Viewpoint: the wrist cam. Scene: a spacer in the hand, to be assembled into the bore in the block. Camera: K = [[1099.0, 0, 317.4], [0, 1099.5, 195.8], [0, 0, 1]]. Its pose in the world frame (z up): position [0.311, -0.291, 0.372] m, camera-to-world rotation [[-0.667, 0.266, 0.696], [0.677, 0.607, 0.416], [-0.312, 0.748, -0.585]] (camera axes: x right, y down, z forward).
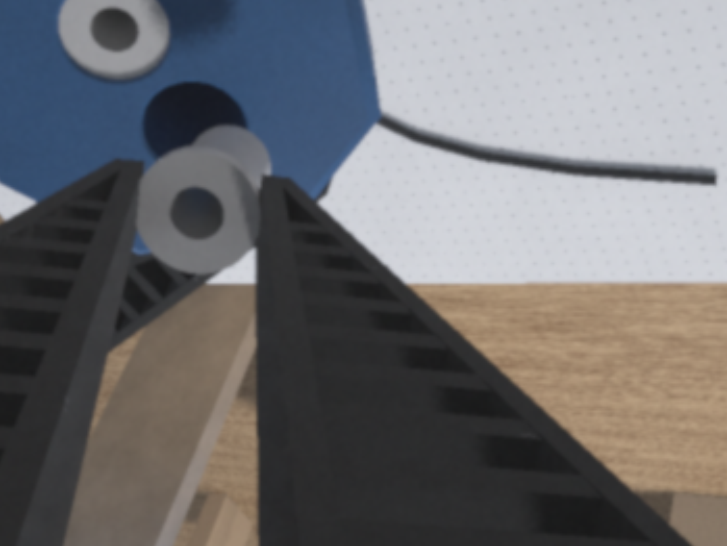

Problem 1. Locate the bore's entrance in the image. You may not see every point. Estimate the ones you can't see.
[194, 128]
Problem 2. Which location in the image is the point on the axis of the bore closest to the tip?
[188, 164]
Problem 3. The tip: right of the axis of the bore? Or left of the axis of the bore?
Right
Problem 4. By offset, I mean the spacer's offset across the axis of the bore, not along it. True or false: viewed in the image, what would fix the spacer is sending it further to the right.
False
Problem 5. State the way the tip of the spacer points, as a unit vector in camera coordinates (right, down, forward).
[0.11, -0.30, 0.95]
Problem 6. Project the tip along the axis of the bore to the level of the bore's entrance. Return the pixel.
[232, 130]
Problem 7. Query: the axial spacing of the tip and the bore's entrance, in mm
9.5 mm
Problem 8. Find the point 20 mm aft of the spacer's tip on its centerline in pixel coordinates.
[196, 213]
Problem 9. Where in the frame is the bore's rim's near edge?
[199, 83]
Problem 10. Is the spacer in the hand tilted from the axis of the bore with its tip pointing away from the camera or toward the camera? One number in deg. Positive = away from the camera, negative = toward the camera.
+15
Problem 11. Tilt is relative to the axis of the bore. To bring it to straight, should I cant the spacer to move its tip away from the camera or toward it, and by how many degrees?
Tip toward the camera, 15°
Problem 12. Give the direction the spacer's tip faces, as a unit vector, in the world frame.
[0.50, 0.29, -0.82]
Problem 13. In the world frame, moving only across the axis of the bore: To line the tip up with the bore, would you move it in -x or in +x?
+x
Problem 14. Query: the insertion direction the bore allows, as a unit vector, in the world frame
[0.44, 0.00, -0.90]
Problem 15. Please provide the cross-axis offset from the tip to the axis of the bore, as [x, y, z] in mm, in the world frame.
[3.4, -4.0, 1.7]
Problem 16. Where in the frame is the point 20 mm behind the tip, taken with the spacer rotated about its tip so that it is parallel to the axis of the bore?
[220, 254]
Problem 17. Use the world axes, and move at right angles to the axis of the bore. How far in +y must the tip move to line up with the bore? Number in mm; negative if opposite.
-4.0
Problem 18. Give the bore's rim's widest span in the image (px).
105 px
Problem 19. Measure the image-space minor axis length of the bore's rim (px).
89 px
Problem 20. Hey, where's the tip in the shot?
[229, 166]
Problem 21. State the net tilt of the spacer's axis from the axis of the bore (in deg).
18°
